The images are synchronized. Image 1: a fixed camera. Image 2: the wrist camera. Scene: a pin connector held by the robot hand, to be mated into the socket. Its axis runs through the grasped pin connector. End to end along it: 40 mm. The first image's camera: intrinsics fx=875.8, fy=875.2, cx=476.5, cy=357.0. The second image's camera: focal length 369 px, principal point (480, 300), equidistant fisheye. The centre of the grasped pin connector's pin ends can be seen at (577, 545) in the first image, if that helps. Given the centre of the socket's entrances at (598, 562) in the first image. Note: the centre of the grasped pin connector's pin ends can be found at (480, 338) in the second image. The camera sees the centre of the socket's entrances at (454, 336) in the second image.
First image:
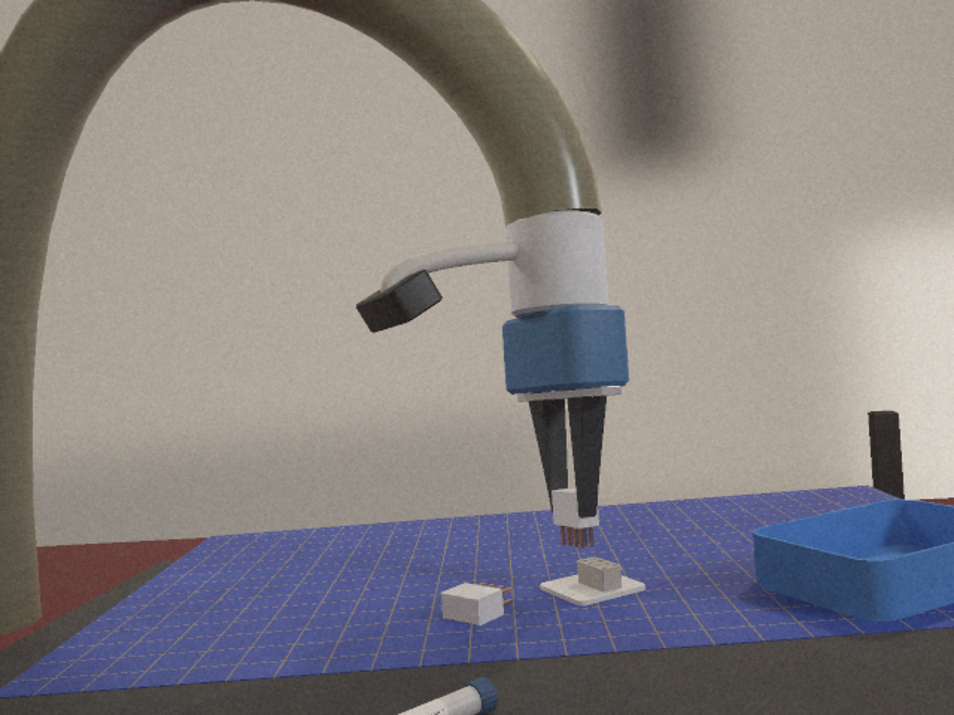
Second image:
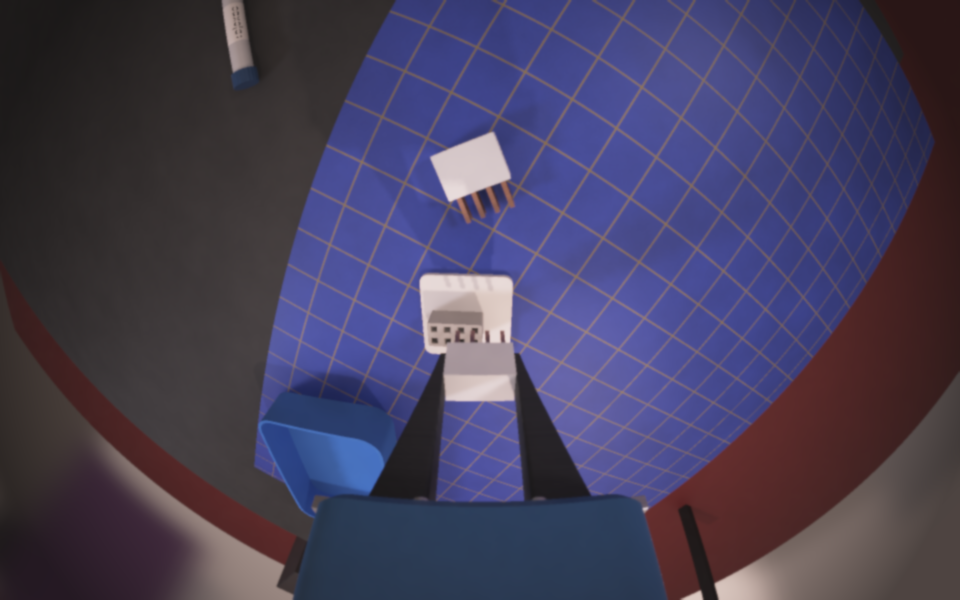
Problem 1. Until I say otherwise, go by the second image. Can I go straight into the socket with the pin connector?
No. Swing the pin connector's rear end 4.5 degrees left and 2.6 degrees closer to the camera, pivoting on its leading end. Shift the pin connector 0.0145 m left and 0.0085 m farther from the camera. Then guide it straight in.
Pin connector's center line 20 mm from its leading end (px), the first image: (575, 517)
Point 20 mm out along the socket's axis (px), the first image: (596, 534)
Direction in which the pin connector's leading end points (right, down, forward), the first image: [0.06, 1.00, -0.06]
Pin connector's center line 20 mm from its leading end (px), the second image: (480, 361)
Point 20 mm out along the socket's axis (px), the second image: (449, 355)
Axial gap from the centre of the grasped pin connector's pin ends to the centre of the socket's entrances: 0.0105 m
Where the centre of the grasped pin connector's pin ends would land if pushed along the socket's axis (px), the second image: (481, 328)
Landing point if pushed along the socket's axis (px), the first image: (578, 560)

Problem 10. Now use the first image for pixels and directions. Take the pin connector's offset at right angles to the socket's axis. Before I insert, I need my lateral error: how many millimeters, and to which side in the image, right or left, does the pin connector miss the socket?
13.6 mm, left

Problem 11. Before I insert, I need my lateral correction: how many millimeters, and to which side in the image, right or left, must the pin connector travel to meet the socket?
13.6 mm, right
